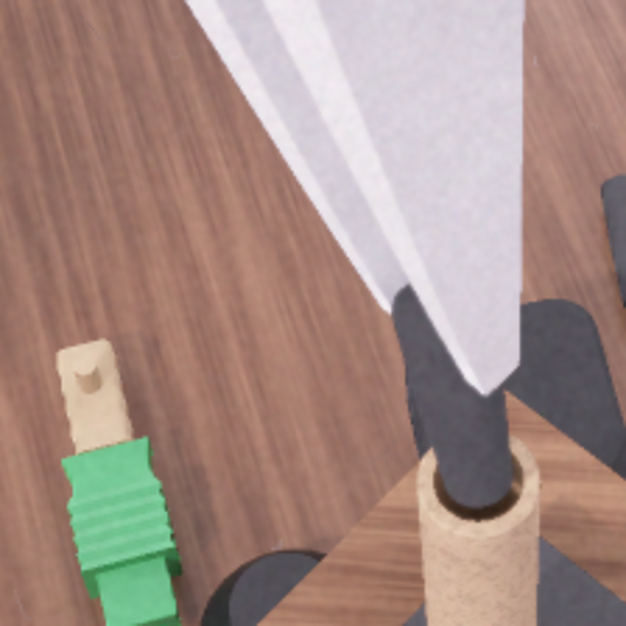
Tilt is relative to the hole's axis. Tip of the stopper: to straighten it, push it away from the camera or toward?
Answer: Away

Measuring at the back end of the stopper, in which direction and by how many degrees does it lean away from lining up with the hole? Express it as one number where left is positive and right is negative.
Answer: +6.8°
